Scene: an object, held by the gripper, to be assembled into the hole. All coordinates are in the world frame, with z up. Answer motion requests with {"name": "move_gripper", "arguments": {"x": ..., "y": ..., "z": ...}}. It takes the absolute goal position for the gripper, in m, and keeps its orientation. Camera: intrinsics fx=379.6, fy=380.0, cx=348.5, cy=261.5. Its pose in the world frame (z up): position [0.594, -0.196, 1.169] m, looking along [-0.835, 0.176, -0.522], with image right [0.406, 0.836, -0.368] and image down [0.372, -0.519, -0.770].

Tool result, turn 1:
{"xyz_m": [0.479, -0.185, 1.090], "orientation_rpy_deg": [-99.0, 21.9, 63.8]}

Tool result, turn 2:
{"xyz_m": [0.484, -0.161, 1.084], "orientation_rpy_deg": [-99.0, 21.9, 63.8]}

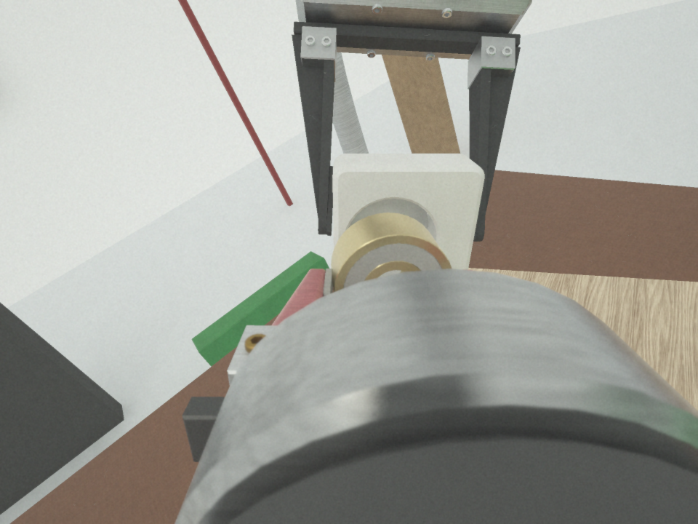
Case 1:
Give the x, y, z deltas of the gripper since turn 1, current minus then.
[0.005, 0.024, -0.006]
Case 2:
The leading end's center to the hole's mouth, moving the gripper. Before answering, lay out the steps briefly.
Now at [0.484, -0.161, 1.084]
Move by [-0.025, 0.015, -0.010]
x: 0.484 - 0.025 = 0.459
y: -0.161 + 0.015 = -0.146
z: 1.084 - 0.010 = 1.074
Answer: {"name": "move_gripper", "arguments": {"x": 0.459, "y": -0.146, "z": 1.074}}
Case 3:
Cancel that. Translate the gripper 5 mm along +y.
{"name": "move_gripper", "arguments": {"x": 0.484, "y": -0.156, "z": 1.084}}
